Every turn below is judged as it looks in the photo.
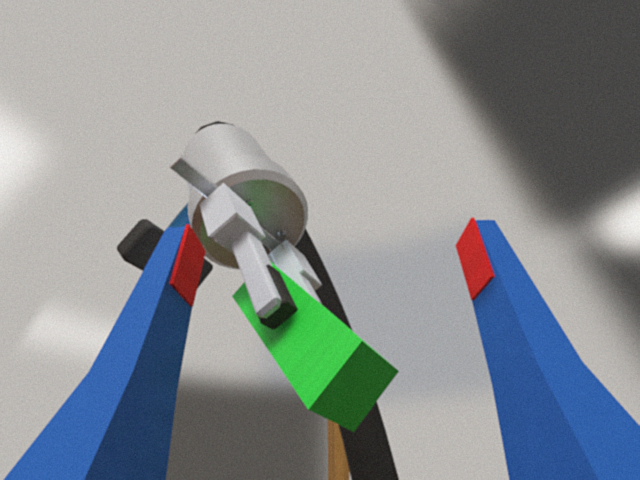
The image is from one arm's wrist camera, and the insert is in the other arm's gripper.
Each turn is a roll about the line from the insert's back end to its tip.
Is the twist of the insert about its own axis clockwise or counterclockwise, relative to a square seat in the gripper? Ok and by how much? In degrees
1 deg clockwise
